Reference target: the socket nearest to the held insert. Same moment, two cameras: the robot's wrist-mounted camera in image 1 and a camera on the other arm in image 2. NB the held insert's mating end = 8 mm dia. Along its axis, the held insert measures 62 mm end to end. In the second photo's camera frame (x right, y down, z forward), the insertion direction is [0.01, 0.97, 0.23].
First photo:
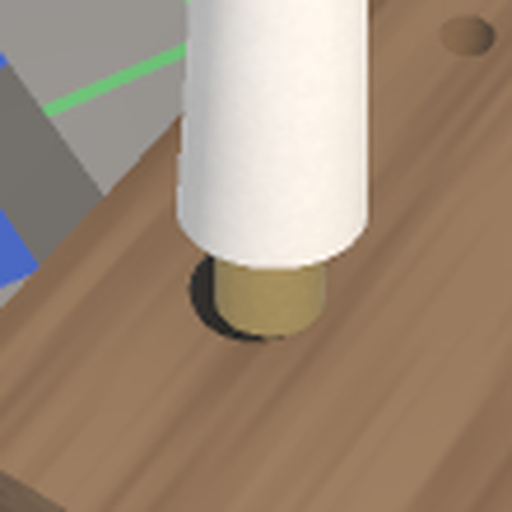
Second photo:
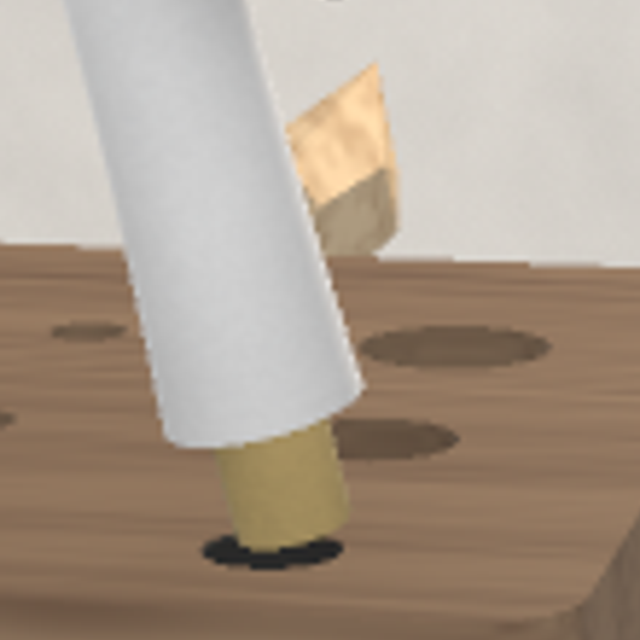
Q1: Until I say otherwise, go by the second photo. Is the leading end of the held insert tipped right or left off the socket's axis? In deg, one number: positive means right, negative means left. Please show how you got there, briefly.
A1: Leading end at (294,527)
30 mm back along its center line: (183,102)
If it were straight, that would be at (289,83)
The difference has a component of 106.8 px left
At about 15.35 px/mm, that's 106.8 / 15.35 = 7.0 mm
Its top leans asin(7.0 / 30) = 13° that way, so its leading end points right
So: 13

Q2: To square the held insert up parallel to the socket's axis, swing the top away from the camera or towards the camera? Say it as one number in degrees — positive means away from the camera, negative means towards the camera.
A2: 3

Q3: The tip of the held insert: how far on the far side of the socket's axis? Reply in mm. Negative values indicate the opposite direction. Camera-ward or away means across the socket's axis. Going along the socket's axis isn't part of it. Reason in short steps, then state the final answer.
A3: The second photo: leading end at (294,527), socket at (271,549)
The first photo: leading end at (269,302), socket at (254,288)
Let g be the gap along the axis, d the offset away from the second photo's camera, and s the offset to the right in the second photo
s ≈ 1.5 mm
In the second photo it looks 1.5 mm out along the axis: 0.96 g + 0.27 d = 1.5
In the first photo it looks 1.0 mm across the axis (right is positive): 0.93 d - 0.36 s = 1.0
Solving: g = 1.1 mm, d = 1.7 mm
So: 1.7
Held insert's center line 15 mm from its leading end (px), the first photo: (274,133)
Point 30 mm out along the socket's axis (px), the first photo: (250,6)
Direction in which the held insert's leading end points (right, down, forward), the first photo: [-0.03, 0.86, 0.50]
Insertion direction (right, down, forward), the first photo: [0.00, 0.72, 0.69]
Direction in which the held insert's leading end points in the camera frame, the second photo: [0.24, 0.93, 0.27]
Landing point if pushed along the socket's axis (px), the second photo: (294,542)
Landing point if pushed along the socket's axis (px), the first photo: (269,311)
